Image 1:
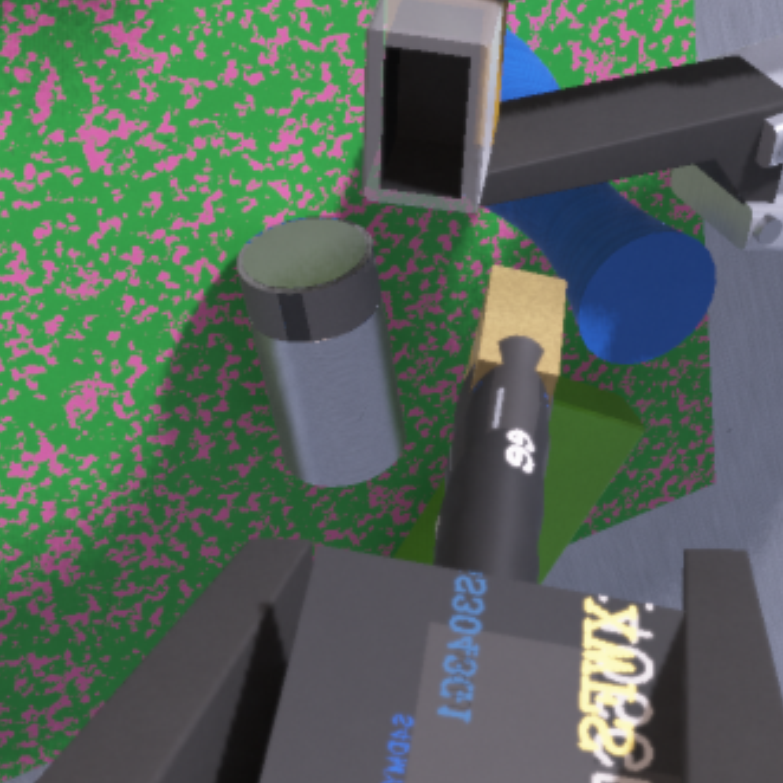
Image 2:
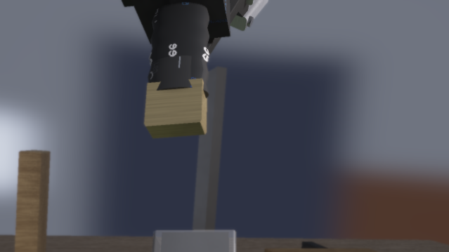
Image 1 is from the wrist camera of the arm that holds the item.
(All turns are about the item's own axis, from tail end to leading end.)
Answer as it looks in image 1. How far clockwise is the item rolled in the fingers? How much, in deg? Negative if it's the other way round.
15
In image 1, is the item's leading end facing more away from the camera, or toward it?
away
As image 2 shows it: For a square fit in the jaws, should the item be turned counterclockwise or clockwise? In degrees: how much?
clockwise, 15 degrees
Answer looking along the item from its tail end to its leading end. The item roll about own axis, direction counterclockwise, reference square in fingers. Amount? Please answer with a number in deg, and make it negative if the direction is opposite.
-15
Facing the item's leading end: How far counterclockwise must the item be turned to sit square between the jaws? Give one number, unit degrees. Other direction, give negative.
-15
